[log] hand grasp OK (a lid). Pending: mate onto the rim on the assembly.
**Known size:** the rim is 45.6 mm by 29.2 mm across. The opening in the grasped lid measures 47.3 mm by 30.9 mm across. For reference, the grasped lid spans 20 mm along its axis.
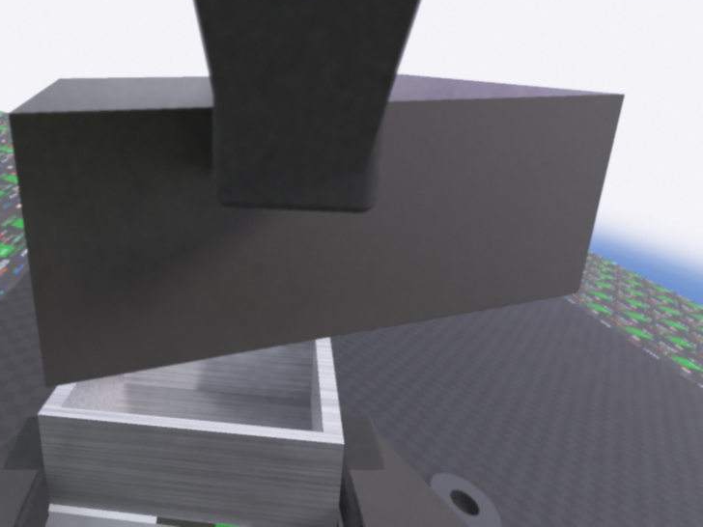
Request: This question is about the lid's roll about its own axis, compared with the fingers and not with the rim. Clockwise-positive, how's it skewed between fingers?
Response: -22°
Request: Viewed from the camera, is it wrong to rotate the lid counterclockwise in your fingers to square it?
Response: Yes
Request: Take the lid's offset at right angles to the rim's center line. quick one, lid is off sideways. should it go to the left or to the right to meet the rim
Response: to the left
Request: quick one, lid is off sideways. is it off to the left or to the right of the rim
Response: to the right
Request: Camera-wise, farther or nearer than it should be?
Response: Nearer
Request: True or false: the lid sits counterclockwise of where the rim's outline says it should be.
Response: True.
